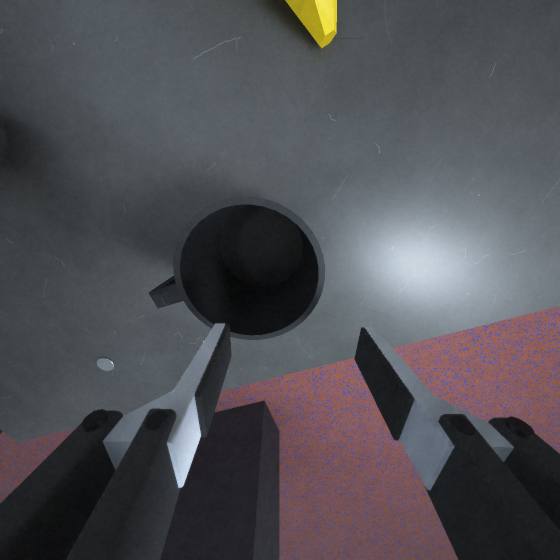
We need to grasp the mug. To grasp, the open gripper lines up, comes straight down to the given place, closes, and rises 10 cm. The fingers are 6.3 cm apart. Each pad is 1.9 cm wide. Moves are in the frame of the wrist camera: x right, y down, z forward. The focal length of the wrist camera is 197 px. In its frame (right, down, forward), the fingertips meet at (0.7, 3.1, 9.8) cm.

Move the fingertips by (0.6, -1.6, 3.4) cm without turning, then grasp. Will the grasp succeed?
Yes

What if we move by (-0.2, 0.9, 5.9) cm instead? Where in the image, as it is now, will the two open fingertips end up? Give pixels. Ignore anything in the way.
(246, 328) and (325, 330)

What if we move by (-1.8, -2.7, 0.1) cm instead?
(195, 286) and (320, 289)

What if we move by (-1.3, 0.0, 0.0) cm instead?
(203, 340) and (330, 343)

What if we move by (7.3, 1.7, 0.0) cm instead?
(378, 374) and (502, 377)

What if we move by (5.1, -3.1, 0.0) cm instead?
(335, 278) and (460, 282)

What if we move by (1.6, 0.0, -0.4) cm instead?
(263, 342) and (394, 346)

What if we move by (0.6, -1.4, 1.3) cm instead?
(246, 308) and (358, 311)

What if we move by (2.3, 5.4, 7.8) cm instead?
(278, 374) and (348, 375)
